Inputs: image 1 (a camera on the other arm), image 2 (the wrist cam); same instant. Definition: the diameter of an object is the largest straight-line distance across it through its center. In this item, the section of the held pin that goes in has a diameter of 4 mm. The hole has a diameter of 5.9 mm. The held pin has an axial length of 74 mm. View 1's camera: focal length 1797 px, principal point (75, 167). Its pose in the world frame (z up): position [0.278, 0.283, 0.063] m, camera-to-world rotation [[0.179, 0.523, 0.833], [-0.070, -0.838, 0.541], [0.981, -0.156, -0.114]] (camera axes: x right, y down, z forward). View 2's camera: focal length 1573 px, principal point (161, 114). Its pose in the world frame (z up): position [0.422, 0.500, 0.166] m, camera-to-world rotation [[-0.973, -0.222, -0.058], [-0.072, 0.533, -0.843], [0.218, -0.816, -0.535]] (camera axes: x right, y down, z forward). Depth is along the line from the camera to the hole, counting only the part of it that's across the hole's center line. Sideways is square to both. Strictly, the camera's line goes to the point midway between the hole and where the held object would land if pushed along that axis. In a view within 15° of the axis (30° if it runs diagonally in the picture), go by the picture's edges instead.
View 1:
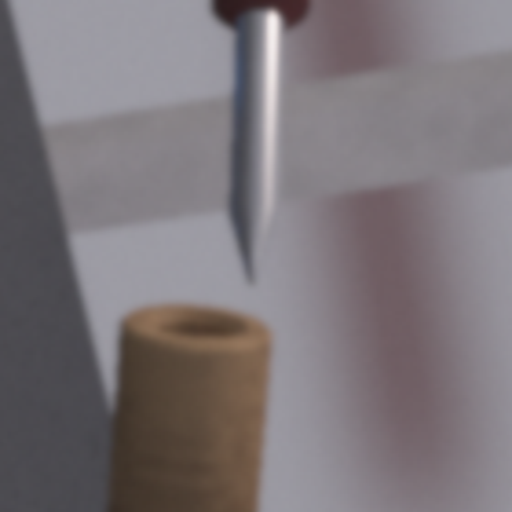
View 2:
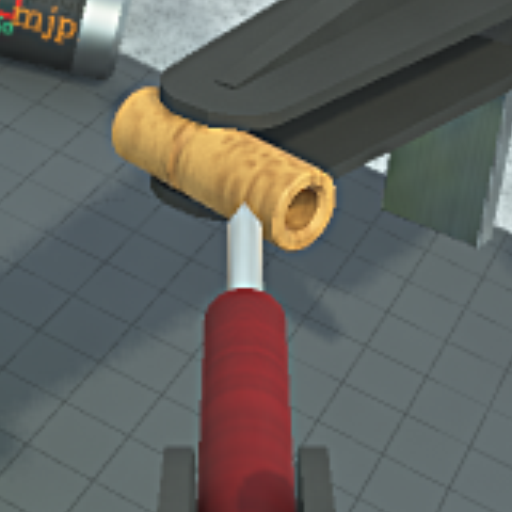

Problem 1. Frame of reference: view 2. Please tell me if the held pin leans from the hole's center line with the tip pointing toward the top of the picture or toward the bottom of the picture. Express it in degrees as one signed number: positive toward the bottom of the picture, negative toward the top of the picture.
-23.2
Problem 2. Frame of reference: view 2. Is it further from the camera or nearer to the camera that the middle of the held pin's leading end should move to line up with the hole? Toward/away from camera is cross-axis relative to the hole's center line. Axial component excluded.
Further
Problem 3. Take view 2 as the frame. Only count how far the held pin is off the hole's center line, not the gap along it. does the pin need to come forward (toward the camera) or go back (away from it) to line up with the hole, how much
back, 11.6 mm
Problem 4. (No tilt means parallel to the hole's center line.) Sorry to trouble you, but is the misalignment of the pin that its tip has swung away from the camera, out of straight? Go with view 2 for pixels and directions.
Yes
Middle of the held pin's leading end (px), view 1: (252, 283)
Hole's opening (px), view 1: (196, 323)
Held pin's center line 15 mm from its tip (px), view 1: (256, 119)
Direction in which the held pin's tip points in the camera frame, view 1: [-0.08, 0.85, -0.52]
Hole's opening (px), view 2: (306, 212)
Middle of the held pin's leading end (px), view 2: (244, 205)
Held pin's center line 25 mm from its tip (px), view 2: (244, 316)
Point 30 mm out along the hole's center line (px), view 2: (497, 315)
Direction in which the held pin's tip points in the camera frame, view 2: [0.04, -0.41, 0.91]
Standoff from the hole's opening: 0.3 mm
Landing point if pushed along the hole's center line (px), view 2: (242, 204)
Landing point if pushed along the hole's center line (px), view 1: (252, 287)
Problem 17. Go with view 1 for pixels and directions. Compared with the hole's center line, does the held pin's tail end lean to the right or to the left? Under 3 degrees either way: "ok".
ok
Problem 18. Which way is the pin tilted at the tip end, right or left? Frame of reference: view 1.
Right
